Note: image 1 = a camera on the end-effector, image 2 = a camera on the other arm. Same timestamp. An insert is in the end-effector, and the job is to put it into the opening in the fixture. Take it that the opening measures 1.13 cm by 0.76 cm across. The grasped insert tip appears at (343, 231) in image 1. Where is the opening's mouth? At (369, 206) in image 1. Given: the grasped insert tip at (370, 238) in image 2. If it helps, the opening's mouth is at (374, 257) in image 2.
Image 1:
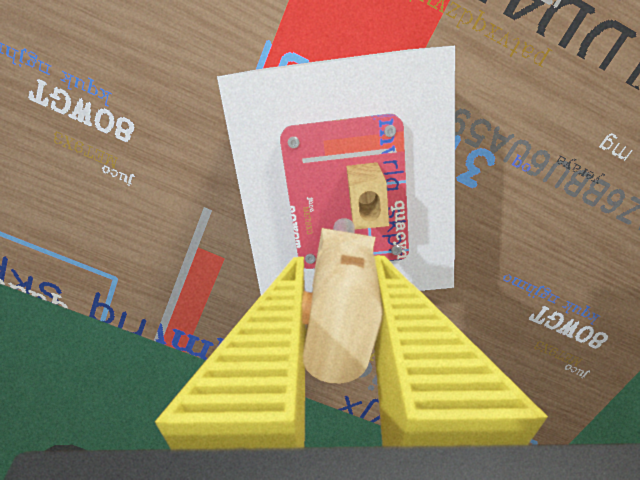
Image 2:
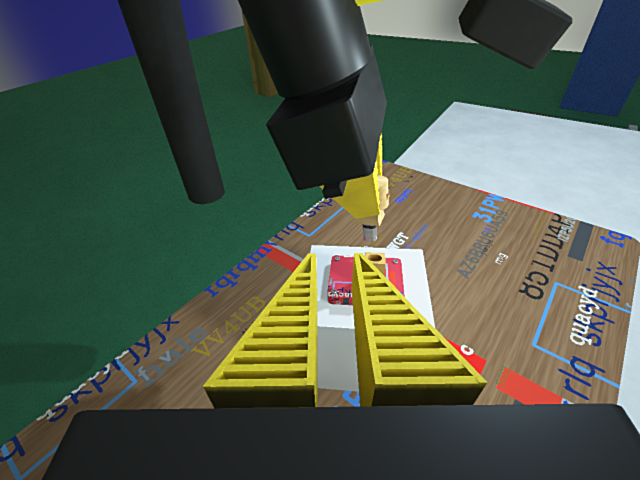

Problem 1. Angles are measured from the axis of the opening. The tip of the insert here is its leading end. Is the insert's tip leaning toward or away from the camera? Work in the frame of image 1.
It's leaning toward the camera.
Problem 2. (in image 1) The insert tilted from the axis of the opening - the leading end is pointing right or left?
right
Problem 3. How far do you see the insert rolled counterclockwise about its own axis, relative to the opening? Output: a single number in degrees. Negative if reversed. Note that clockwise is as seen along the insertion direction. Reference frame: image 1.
-16
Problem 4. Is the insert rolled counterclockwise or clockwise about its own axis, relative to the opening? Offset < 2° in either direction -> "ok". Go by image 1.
clockwise
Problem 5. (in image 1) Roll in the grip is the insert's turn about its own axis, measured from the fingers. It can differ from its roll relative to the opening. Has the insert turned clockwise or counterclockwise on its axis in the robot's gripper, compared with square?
clockwise
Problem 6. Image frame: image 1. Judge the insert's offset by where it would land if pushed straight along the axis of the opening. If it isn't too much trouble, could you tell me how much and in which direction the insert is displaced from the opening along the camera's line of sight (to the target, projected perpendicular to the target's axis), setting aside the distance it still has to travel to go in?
3.5 mm away from the camera
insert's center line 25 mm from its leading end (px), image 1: (342, 272)
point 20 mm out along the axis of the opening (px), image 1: (375, 227)
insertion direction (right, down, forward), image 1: [0.02, -0.39, 0.92]
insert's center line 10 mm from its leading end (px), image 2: (369, 228)
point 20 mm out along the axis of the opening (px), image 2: (376, 238)
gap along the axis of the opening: 10.7 mm
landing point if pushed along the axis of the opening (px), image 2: (369, 248)
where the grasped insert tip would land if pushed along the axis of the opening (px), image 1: (342, 220)
